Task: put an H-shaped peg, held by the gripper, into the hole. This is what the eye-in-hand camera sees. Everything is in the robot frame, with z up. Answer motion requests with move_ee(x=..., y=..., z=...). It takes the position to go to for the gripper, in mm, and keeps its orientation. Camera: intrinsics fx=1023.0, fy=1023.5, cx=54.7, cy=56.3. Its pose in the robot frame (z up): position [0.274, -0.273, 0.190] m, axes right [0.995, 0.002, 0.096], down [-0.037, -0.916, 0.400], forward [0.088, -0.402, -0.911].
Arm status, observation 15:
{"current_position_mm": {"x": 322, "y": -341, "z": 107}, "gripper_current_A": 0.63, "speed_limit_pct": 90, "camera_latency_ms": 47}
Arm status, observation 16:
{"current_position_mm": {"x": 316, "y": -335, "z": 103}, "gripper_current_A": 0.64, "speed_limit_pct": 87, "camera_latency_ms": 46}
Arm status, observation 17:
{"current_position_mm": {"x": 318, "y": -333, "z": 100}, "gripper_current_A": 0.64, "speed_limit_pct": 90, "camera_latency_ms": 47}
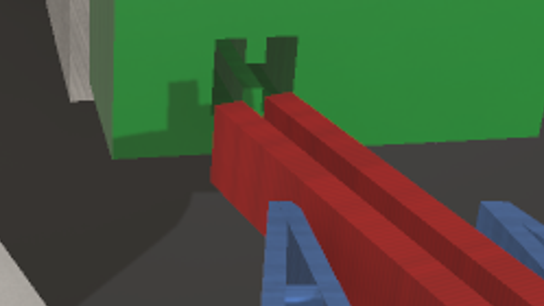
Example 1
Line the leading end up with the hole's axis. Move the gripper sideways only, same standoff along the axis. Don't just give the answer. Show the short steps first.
Now at {"x": 318, "y": -333, "z": 100}
Move by {"x": 3, "y": 3, "z": 0}
x: 318 + 3 = 321
y: -333 + 3 = -330
z: 100 + 0 = 100
So: move_ee(x=321, y=-330, z=100)
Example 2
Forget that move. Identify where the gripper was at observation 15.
{"x": 322, "y": -341, "z": 107}
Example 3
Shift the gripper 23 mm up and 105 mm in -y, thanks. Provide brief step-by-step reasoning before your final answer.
Now at {"x": 318, "y": -333, "z": 100}
Move by {"x": 0, "y": -105, "z": 23}
x: 318 + 0 = 318
y: -333 - 105 = -438
z: 100 + 23 = 123
So: move_ee(x=318, y=-438, z=123)
